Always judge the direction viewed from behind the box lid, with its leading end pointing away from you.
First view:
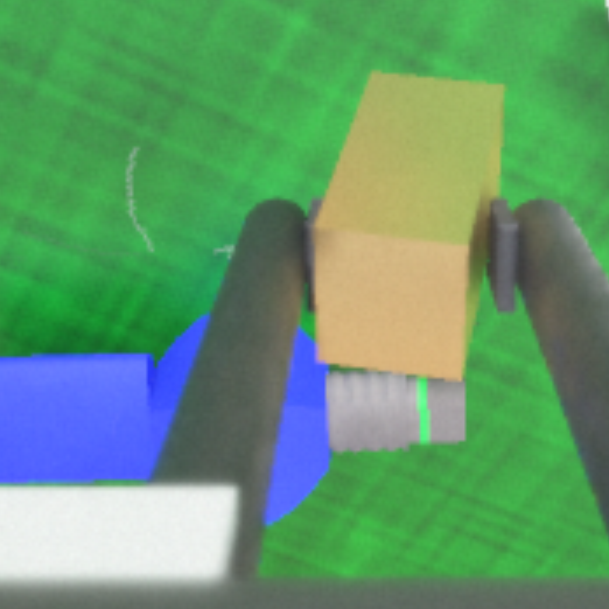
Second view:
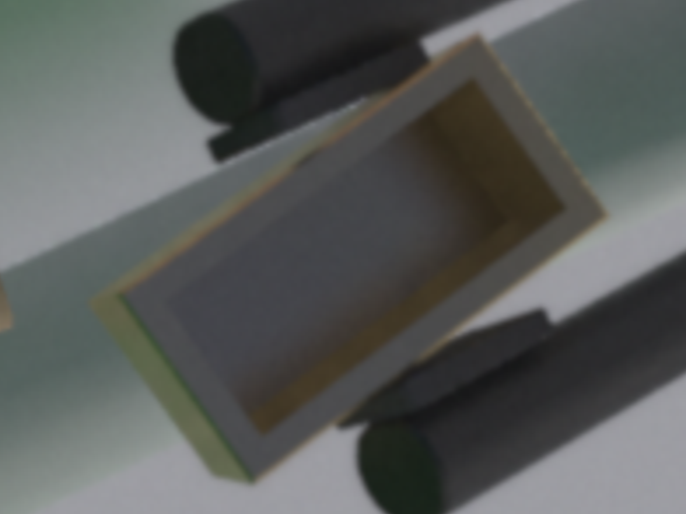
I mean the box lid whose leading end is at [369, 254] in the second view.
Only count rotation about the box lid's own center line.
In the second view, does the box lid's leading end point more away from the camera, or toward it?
Toward

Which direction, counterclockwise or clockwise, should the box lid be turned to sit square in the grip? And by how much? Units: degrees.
Counterclockwise, 11 degrees

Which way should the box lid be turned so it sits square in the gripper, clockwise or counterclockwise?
Counterclockwise
